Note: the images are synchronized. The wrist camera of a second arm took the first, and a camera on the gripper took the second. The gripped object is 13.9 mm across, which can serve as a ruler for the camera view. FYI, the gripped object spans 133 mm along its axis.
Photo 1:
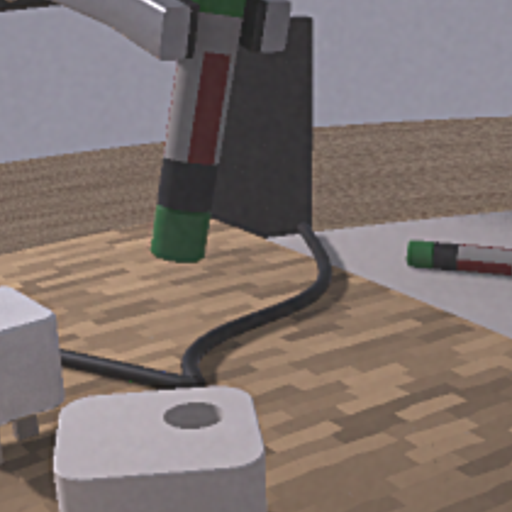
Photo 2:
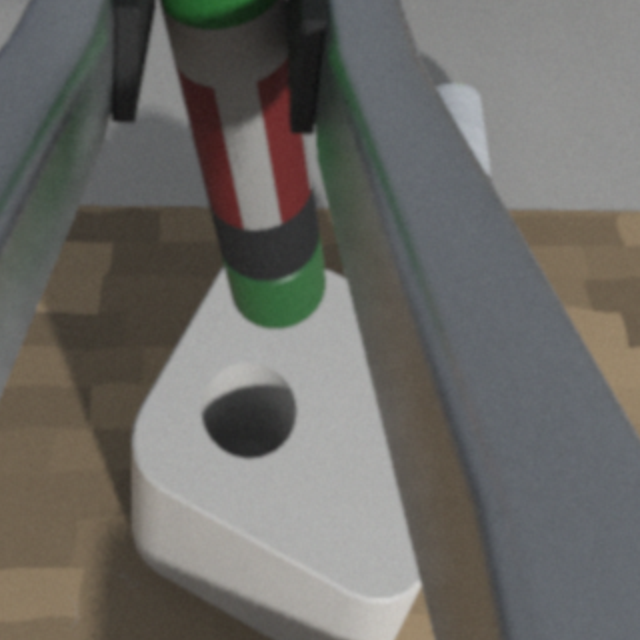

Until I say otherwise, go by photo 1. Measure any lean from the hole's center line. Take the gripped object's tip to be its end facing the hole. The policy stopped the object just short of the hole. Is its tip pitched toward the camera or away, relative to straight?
Its tip is pitched toward the camera.

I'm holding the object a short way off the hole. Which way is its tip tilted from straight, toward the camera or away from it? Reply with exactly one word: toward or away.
toward

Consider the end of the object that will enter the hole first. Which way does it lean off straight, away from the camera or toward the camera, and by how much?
Toward the camera, 4°

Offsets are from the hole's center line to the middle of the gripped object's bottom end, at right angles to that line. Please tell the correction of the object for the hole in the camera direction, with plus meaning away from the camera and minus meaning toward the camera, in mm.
-1 mm

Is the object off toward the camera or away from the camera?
away from the camera

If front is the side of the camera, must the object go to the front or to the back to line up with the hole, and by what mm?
To the front, 1 mm.

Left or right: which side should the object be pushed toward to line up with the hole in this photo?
right

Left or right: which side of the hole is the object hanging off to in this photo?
left

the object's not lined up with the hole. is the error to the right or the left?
to the left

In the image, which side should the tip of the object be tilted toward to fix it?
Right

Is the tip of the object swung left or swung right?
It's swung left.

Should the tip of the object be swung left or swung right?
It should be swung right.
